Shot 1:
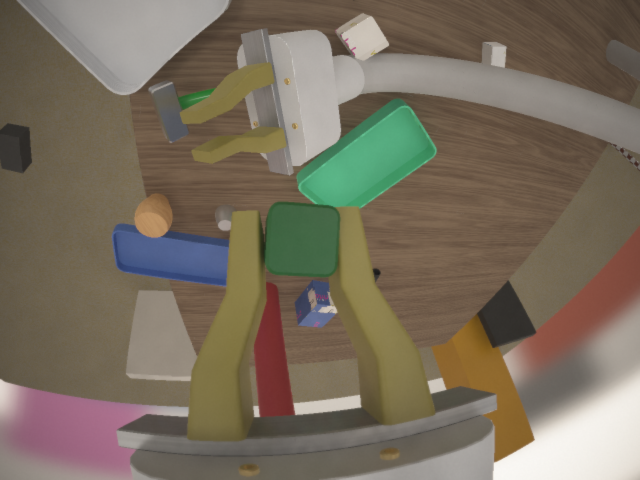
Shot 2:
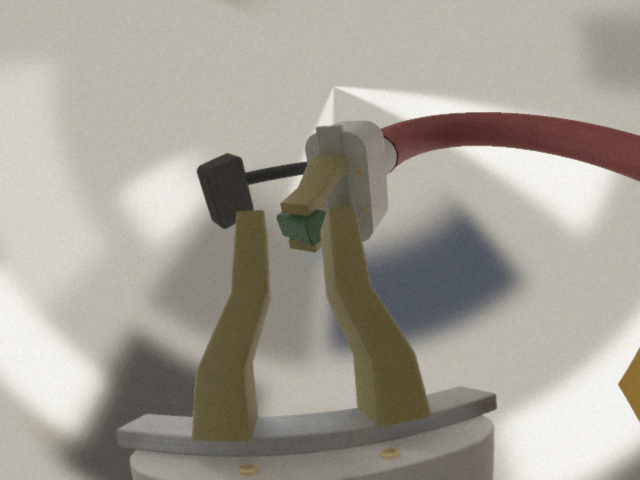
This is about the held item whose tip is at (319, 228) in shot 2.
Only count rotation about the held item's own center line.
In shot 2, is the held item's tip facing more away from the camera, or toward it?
toward
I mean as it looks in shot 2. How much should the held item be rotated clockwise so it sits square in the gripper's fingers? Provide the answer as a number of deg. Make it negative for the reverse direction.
7
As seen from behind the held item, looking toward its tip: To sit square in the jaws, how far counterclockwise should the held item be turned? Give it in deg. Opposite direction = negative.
7
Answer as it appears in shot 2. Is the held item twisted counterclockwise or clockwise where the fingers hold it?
counterclockwise
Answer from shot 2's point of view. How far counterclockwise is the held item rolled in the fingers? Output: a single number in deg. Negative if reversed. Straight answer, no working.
7
